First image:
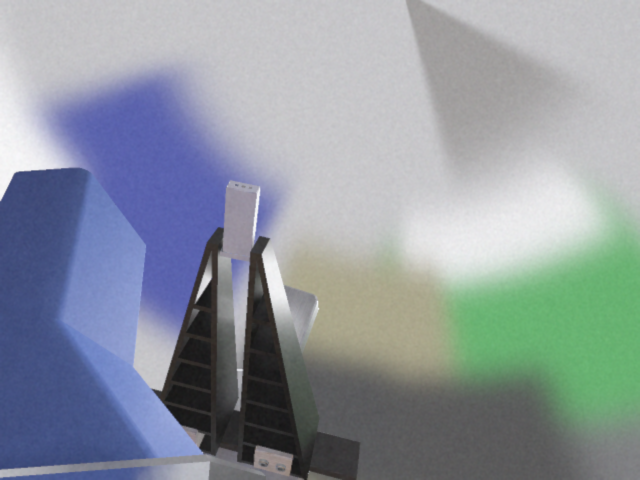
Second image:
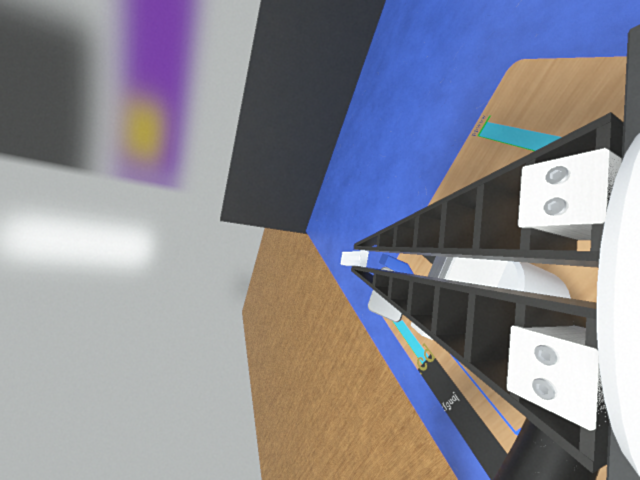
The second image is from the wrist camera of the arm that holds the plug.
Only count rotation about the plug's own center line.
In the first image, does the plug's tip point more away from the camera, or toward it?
Toward

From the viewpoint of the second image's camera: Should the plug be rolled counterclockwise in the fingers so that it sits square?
Yes

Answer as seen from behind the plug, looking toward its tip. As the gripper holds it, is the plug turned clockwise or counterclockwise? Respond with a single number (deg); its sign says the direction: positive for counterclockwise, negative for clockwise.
-7
